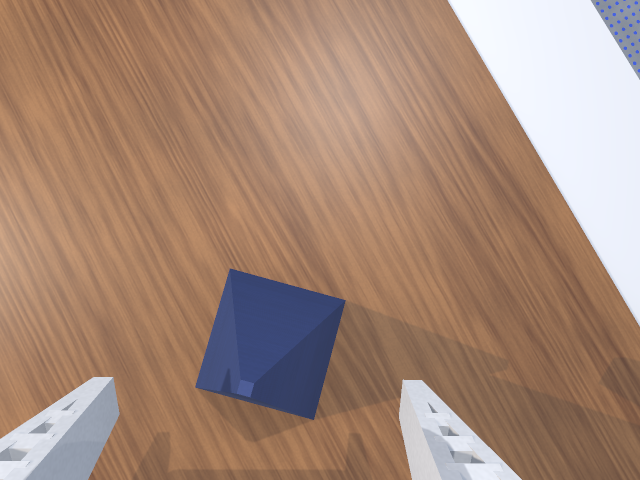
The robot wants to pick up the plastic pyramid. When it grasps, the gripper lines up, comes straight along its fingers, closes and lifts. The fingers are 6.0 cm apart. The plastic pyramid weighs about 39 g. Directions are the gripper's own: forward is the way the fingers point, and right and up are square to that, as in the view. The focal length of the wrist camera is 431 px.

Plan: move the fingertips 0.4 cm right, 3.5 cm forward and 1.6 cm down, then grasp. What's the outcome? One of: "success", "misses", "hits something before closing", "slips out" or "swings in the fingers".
success

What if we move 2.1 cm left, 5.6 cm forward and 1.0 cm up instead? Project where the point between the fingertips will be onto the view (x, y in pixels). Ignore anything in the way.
(212, 253)

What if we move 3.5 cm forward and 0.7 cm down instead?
(273, 335)
